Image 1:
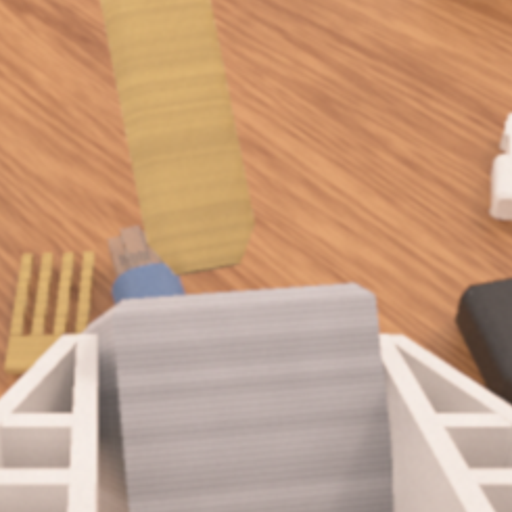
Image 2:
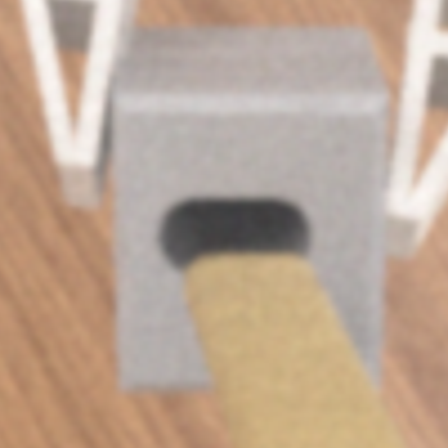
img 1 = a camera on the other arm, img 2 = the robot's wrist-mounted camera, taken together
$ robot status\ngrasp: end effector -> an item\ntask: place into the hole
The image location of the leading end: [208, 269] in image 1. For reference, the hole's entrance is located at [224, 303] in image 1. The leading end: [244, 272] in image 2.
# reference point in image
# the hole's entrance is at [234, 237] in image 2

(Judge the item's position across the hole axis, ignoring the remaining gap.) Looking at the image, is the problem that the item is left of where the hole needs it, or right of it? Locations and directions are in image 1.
It's left of it.
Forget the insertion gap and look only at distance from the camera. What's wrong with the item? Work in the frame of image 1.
Too far from the camera.
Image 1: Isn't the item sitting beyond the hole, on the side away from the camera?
Yes
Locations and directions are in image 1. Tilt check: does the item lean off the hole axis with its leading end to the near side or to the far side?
far side
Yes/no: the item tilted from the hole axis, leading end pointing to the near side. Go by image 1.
no
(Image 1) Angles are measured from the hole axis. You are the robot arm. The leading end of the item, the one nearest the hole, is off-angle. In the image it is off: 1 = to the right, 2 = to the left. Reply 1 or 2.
1
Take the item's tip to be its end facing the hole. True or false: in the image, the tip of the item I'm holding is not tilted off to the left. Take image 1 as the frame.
True
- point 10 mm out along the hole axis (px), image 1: [215, 211]
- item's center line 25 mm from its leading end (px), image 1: [164, 48]
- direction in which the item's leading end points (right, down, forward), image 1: [0.18, 0.98, -0.07]
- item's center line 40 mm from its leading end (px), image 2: [303, 413]
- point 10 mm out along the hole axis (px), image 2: [235, 266]
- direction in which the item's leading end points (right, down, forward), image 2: [-0.12, -0.43, 0.89]
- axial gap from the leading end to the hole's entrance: 0.41 cm
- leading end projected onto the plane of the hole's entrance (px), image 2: [244, 260]
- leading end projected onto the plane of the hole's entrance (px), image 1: [211, 306]
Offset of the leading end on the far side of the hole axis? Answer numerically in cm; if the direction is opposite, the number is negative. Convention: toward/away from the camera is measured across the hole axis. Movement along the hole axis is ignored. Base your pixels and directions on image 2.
0.22
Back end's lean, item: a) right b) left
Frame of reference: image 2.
a
